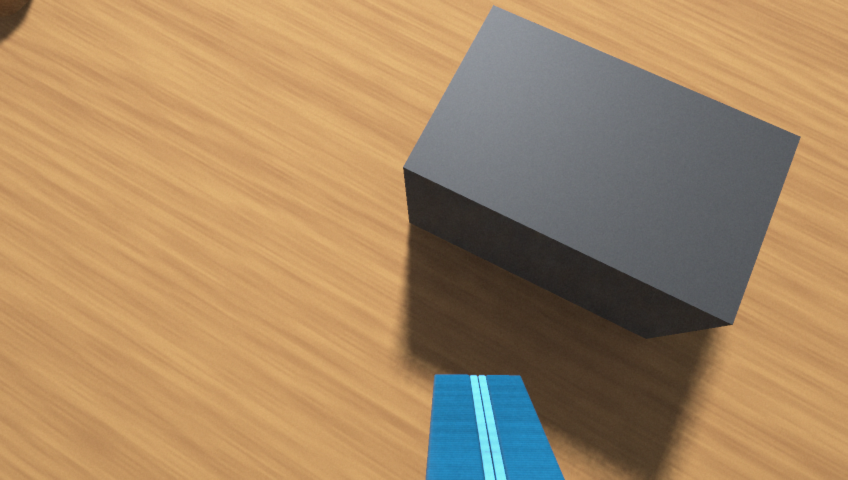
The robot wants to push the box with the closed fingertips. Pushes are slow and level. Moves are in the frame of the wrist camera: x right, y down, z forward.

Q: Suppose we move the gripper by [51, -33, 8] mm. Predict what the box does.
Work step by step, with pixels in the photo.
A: The push goes from [476, 412] to [710, 243].
In the photo, it goes mostly right.
The center of mass is at [576, 186]. Projected to the push's height, it's at [588, 170].
The push's line passes below the center of mass.
Pushing right, below the center of mass, turns it counterclockwise.
Answer: It slides, and turns counterclockwise by about 30° (seen from above).
